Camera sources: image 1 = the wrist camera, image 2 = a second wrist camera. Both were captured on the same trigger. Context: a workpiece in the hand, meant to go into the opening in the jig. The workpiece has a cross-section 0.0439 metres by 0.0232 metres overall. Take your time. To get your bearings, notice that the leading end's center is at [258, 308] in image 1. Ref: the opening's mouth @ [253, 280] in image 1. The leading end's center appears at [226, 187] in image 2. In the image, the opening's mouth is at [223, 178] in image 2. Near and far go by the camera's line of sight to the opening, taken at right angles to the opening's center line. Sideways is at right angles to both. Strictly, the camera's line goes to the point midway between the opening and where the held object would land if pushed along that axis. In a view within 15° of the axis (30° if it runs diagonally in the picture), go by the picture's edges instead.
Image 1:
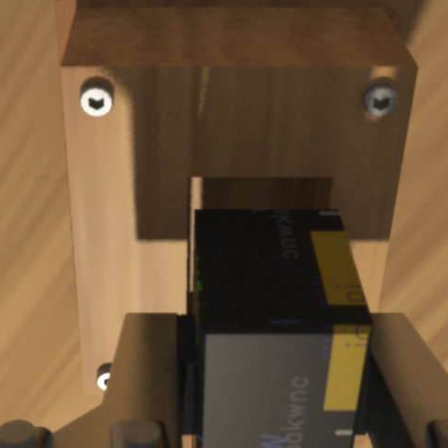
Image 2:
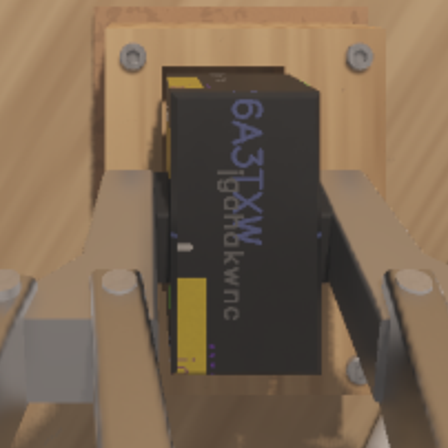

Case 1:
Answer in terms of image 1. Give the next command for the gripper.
It's lined up and straight, so guide it straight in.
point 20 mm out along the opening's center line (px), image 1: [265, 363]
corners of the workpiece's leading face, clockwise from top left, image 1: [199, 210], [331, 210], [309, 392], [195, 392]
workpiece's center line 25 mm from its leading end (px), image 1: [274, 426]
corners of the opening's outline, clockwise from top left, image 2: [162, 66], [284, 66], [285, 291], [162, 291]
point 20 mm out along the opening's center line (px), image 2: [235, 207]
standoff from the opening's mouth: 7.2 mm
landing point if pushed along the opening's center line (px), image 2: [222, 178]
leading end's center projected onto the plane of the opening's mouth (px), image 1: [254, 280]

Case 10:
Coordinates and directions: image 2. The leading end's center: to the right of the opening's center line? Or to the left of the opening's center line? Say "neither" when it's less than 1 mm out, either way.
neither
